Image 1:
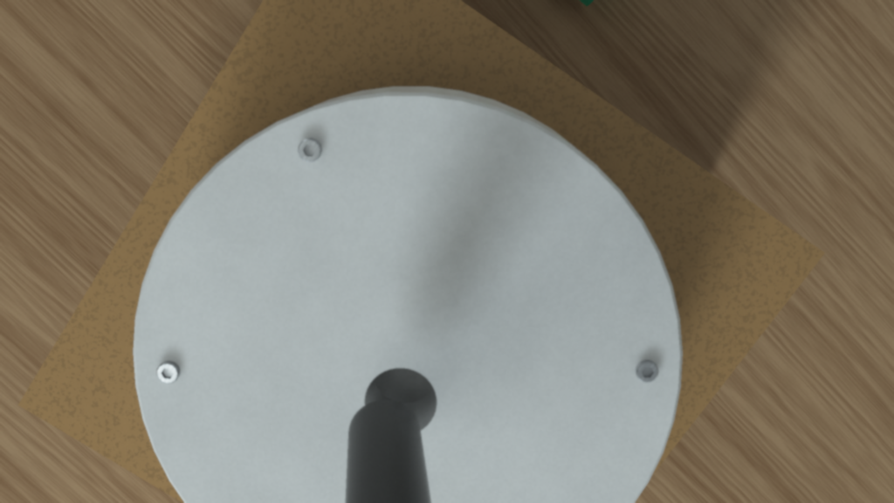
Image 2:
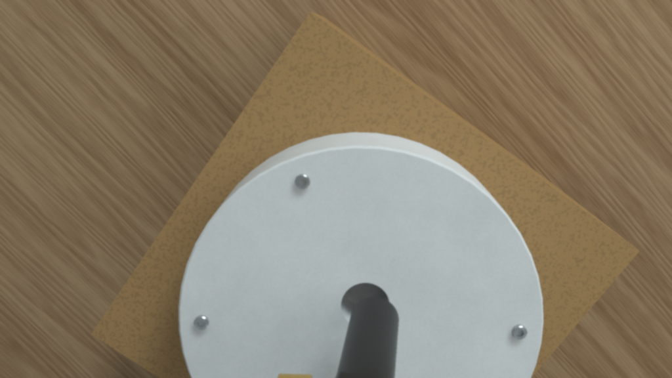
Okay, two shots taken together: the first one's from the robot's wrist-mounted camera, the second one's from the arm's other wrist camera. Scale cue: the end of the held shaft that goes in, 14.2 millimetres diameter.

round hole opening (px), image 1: (400, 402)
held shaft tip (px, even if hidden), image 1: (384, 429)
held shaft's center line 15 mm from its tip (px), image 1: (386, 461)
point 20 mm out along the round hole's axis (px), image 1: (394, 441)
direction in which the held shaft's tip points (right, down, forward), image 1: [-0.09, -0.20, 0.97]
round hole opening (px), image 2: (365, 305)
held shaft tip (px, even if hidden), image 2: (375, 316)
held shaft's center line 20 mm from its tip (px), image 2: (370, 346)
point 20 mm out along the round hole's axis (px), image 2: (366, 332)
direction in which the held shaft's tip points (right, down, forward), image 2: [0.11, -0.23, 0.97]
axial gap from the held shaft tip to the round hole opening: 11.2 mm
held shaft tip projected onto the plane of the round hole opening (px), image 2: (374, 302)
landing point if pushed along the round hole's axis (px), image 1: (388, 408)

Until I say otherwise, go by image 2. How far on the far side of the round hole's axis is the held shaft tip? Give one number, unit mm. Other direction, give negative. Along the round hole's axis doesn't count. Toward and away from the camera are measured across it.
-1.1

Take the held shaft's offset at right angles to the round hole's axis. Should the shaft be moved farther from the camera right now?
Yes

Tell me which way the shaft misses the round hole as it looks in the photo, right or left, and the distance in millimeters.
Right, 2.8 millimeters

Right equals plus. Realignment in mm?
-2.8 mm

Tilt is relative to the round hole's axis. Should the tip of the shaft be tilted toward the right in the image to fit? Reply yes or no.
no

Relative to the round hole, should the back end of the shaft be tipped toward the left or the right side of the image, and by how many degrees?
Toward the right side, 5 degrees
